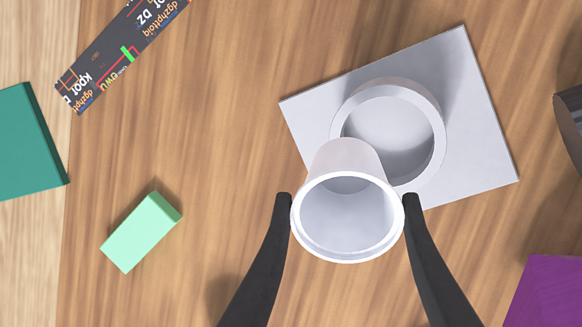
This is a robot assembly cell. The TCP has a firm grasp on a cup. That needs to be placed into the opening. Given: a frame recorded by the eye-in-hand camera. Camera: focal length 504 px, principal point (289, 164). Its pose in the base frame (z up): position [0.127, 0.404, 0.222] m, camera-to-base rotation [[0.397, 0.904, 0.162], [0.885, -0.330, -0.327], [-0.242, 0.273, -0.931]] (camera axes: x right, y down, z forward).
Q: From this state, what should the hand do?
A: Tilt the cup's tail end 8 degrees to the left and 14 degrees toward the top of the picture, pivoting on its leading end. Shift the cup 11.6 mm to the right. Then push it straight in.

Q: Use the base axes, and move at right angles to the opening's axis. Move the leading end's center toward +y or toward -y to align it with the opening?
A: +y

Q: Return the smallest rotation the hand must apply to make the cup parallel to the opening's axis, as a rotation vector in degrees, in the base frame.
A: [2, -17, 0]

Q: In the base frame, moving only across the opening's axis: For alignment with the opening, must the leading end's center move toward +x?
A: yes
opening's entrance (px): (386, 142)
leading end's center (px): (345, 167)
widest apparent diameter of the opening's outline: 95 px
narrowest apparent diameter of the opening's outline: 90 px
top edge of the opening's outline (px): (388, 96)
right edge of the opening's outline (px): (434, 145)
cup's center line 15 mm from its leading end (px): (346, 191)
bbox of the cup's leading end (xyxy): [312, 137, 380, 195]
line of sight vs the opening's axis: 14 degrees

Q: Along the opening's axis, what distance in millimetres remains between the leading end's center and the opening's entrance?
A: Can't tell exactly from nearly end-on: roughly 21 to 42 mm. A look from the side would settle it.
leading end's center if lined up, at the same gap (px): (380, 162)
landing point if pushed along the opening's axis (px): (355, 147)
